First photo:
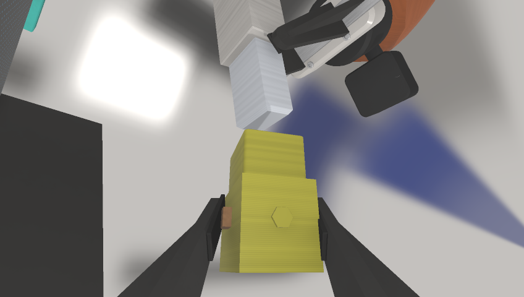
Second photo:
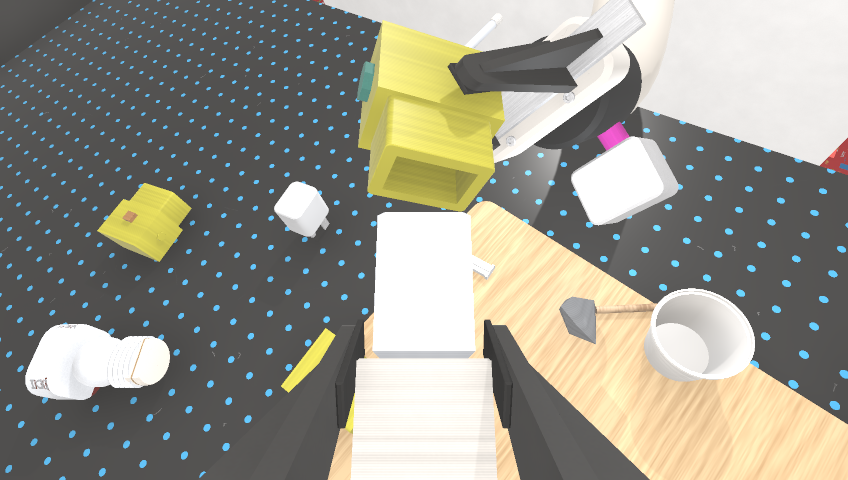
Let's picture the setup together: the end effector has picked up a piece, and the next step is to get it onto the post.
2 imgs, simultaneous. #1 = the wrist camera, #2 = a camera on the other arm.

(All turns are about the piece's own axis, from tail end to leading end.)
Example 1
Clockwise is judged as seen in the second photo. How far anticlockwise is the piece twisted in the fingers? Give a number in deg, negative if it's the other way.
17
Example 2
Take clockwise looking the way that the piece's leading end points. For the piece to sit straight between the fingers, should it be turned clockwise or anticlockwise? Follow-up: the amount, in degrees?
17 degrees anticlockwise
